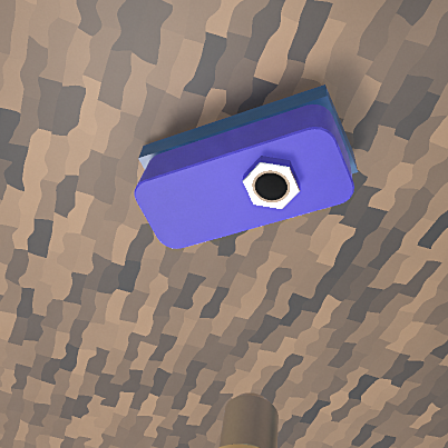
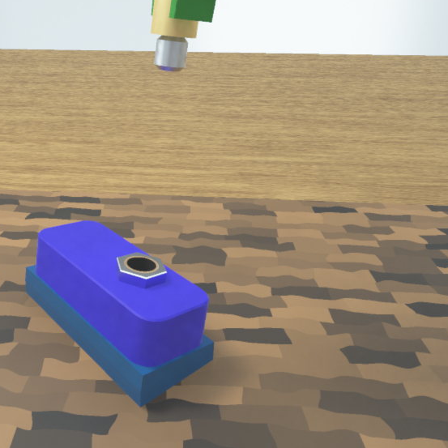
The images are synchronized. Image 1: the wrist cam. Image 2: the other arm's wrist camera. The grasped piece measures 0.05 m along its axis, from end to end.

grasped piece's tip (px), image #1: (252, 406)
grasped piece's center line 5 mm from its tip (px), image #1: (250, 428)
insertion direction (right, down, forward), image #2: [-0.11, 0.96, 0.25]
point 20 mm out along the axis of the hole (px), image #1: (268, 218)
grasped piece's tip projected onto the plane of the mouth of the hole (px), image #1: (271, 184)
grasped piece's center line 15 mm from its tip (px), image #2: (173, 33)
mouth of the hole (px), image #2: (141, 264)
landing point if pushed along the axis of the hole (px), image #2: (143, 264)
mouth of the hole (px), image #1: (271, 186)
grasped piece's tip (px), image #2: (168, 70)
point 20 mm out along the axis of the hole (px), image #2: (146, 223)
